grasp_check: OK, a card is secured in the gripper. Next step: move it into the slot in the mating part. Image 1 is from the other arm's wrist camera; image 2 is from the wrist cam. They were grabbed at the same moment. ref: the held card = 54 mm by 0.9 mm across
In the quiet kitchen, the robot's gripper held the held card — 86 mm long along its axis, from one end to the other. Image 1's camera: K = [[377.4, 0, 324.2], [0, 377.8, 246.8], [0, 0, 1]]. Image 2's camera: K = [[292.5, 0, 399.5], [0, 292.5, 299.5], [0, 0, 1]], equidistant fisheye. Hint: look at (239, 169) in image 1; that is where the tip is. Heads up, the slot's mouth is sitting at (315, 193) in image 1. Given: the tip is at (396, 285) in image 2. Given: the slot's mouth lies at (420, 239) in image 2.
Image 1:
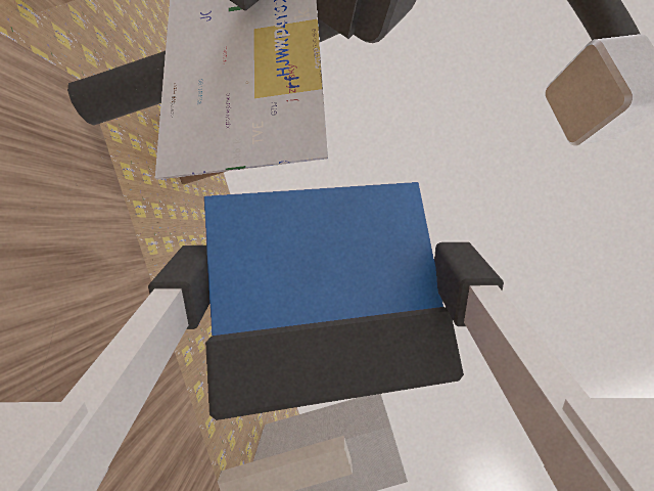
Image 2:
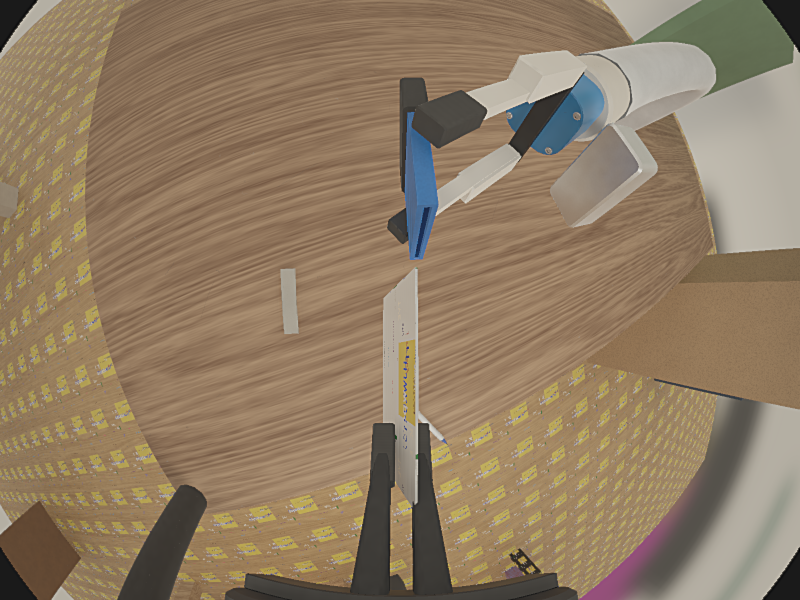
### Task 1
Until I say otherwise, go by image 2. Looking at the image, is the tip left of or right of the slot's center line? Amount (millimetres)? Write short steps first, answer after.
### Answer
Tip at (396, 285), slot at (420, 239)
Gap along the axis ≈ 13.4 mm
Pushed straight in, it lands at (394, 255)
Its miss has a component of 26.7 px left
Scale that way ≈ 2.48 px/mm
Offset = 26.7 / 2.48 = 10.8 mm
Answer: Left, 10.8 mm

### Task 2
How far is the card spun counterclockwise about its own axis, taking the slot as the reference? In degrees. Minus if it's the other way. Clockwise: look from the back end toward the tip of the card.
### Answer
-15

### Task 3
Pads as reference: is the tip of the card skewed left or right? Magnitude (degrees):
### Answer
0°

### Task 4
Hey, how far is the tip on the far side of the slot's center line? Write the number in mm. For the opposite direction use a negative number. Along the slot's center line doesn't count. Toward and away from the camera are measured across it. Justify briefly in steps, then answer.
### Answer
Image 2: tip at (396, 285), slot at (420, 239)
Image 1: tip at (239, 169), slot at (315, 193)
Let g be the gap along the axis, d the offset away from image 2's camera, and s the offset to the right in image 2
s ≈ -10.8 mm
In image 2 it looks 18.9 mm out along the axis: 0.95 g + 0.32 d + 0.02 s = 18.9
In image 1 it looks -21.7 mm across the axis (right is positive): -0.98 d + 0.21 s = -21.7
Solving: g = 13.4 mm, d = 19.8 mm
Answer: +19.8

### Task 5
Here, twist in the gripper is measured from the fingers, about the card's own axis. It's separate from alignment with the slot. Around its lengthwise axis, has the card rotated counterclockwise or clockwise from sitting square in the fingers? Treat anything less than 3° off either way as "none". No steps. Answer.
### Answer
Clockwise

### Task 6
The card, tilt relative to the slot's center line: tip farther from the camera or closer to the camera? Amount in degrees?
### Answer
Farther, 4°

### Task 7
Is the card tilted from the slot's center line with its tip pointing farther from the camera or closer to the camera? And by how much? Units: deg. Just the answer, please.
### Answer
Farther, 4°

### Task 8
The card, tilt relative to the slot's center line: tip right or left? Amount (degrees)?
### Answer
Right, 4°

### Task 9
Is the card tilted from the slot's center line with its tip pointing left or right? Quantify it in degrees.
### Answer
Right, 4°
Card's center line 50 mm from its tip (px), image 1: (240, 40)
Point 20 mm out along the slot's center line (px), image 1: (306, 129)
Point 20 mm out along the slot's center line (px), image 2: (425, 292)
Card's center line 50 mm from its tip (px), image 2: (396, 404)
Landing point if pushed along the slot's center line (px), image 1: (243, 210)

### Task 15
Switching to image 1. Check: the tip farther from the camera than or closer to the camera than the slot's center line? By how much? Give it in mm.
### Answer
Farther, 8.6 mm

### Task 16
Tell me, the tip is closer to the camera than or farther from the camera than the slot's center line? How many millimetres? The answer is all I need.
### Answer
Farther, 8.6 mm
